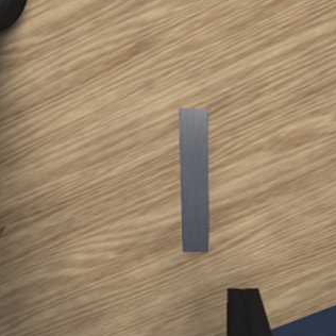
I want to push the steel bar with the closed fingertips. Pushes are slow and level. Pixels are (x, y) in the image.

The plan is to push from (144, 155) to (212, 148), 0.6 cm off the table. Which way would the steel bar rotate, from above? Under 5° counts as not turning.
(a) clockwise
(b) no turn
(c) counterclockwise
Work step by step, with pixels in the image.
In the image, it goes mostly right.
The center of mass is at (194, 182).
The push's line passes above the center of mass.
Pushing right, above the center of mass, turns it clockwise.
Answer: a
